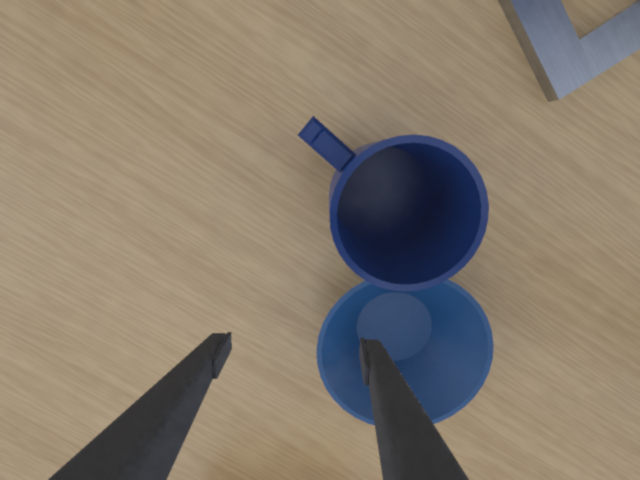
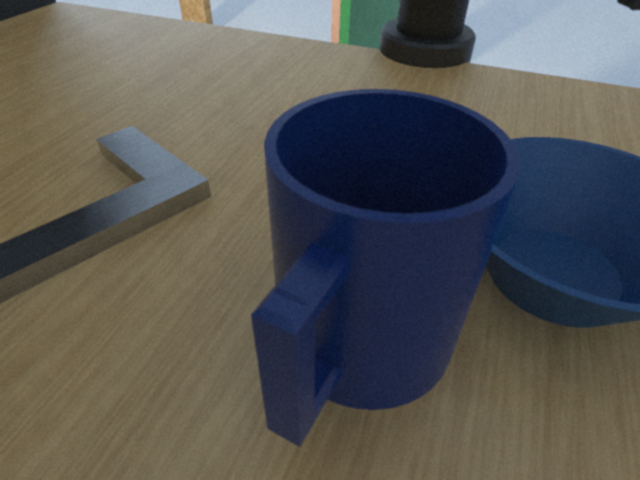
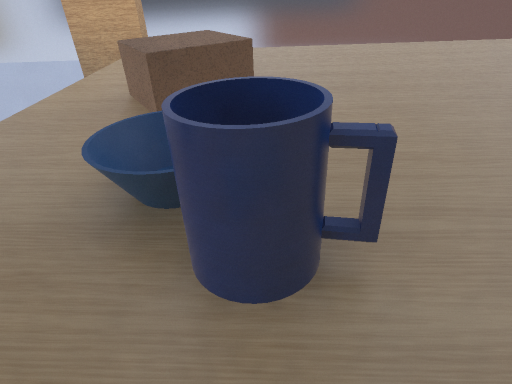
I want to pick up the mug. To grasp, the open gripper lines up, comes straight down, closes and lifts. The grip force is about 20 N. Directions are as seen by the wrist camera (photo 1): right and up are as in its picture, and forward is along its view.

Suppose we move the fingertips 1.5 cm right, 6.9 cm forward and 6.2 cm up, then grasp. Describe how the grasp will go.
It's held firmly, and lifts cleanly.

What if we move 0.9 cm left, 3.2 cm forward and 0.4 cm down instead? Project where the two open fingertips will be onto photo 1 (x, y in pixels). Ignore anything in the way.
[229, 329] and [333, 334]

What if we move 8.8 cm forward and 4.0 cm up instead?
[265, 238] and [344, 241]

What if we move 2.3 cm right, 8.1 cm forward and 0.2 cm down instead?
[300, 308] and [382, 311]

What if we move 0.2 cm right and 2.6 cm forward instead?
[250, 325] and [358, 329]
